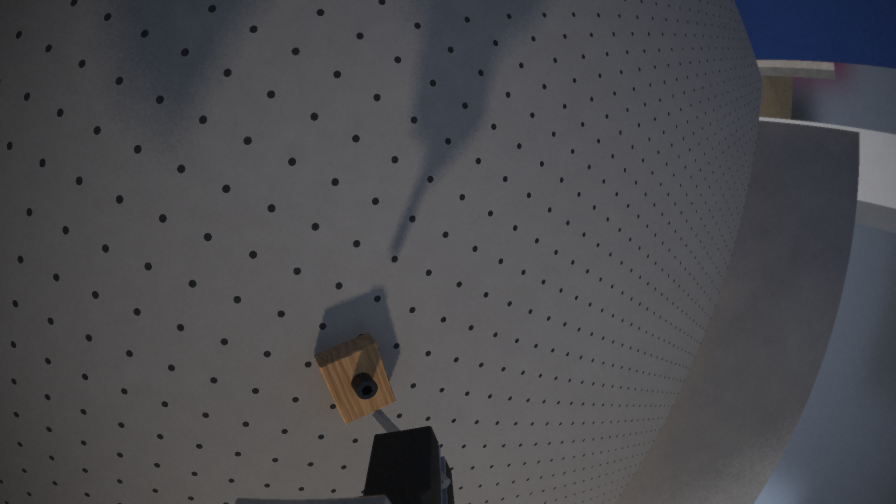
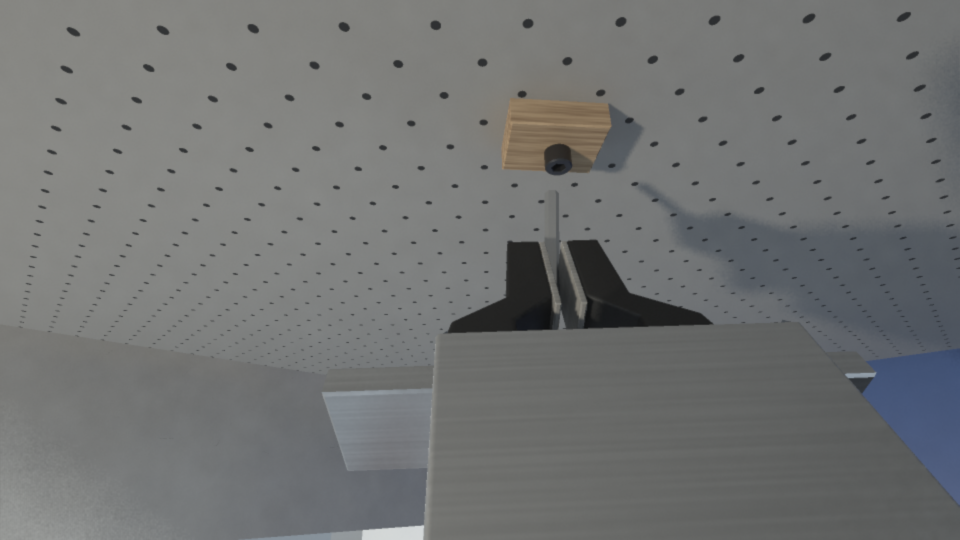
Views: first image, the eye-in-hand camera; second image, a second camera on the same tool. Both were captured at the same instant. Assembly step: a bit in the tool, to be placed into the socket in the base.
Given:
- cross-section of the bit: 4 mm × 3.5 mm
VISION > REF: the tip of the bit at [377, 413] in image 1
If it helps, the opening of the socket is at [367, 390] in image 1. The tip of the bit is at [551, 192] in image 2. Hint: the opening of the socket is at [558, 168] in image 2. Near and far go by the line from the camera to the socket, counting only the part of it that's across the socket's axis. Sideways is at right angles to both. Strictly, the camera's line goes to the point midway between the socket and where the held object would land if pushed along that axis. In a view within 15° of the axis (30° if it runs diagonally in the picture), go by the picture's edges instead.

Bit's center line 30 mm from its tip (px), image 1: [429, 468]
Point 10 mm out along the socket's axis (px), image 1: [378, 406]
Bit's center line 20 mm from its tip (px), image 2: [552, 257]
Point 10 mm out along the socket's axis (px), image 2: [561, 196]
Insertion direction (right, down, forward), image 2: [0.00, -0.91, 0.42]
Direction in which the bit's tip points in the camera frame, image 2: [0.05, -0.94, 0.33]
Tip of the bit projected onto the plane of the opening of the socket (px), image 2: [549, 165]
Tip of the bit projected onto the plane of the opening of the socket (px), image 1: [366, 398]

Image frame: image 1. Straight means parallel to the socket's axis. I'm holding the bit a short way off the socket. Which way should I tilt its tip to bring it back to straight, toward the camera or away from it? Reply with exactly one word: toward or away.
away

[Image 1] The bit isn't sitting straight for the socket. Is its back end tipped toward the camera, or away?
Away

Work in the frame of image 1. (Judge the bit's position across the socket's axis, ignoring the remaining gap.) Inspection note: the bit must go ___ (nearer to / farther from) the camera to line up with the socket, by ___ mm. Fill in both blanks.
Nearer to, 2.7 mm

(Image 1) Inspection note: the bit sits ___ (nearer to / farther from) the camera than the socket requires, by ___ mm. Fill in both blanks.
Farther from, 2.7 mm

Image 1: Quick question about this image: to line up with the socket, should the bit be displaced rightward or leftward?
It should be displaced rightward.

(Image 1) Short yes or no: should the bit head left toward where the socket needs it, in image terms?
No

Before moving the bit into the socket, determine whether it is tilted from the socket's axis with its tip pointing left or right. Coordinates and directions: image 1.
Left

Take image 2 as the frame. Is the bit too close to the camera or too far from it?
Too close

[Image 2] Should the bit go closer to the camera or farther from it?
Farther

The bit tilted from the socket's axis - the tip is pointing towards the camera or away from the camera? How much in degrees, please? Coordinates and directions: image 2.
Towards, 5°

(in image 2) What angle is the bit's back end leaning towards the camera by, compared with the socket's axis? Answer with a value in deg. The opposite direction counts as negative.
-5

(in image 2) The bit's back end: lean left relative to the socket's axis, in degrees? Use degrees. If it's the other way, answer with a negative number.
4

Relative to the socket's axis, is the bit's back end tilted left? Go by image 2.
Yes
